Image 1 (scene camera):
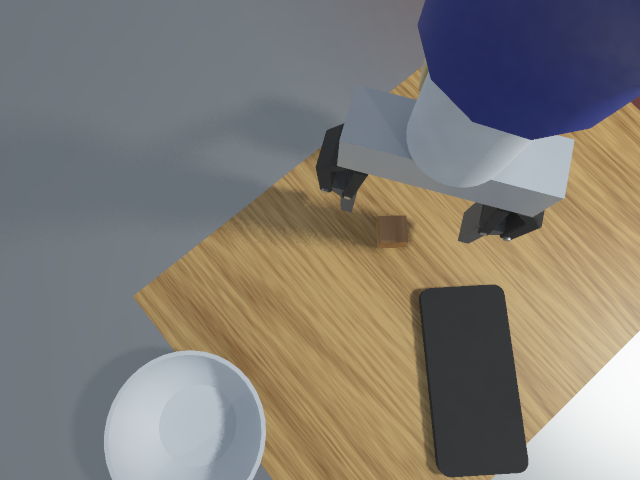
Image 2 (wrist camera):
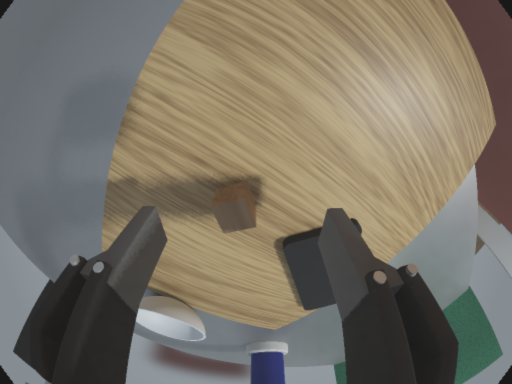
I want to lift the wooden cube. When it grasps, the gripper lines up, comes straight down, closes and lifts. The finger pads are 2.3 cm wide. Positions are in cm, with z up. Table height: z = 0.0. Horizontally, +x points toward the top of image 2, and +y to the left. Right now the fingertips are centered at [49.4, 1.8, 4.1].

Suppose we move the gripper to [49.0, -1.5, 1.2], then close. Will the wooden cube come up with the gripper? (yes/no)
no

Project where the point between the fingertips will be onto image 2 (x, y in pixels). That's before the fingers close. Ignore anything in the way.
[298, 202]

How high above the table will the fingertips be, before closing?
1.2 cm
